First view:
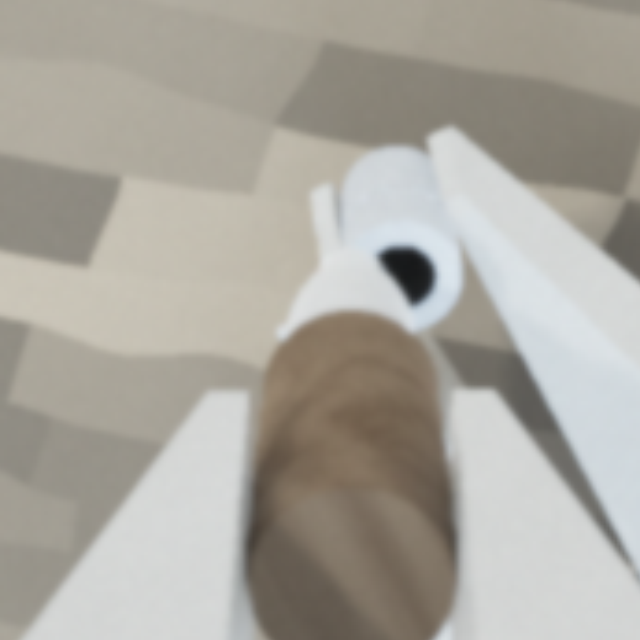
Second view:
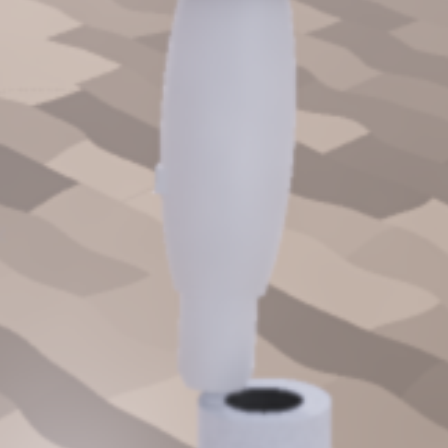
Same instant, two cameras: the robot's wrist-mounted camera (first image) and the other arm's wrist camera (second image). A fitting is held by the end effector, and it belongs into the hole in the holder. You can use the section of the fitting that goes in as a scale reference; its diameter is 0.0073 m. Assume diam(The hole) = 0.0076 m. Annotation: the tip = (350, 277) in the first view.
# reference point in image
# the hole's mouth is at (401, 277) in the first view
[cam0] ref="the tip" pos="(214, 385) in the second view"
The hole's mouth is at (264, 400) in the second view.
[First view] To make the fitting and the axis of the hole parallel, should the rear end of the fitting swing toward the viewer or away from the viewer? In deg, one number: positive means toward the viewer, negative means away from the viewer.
-8
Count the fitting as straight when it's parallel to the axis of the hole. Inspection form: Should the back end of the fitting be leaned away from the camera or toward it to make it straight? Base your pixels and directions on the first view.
The back end should be leaned 8° away from the camera.
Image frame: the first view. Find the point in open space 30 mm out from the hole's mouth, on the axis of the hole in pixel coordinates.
(409, 404)
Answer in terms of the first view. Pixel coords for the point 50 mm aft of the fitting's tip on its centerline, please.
(351, 440)
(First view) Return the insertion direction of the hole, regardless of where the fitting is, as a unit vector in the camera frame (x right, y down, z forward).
[-0.04, -0.42, 0.91]
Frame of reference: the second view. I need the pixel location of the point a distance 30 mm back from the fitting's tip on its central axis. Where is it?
(231, 60)
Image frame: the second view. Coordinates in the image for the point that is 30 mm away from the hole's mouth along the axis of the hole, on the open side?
(264, 72)
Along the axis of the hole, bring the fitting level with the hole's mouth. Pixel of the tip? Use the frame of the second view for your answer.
(214, 391)
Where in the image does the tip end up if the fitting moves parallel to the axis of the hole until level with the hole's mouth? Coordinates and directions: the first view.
(350, 275)
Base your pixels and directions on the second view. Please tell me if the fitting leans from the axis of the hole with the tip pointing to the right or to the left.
Left
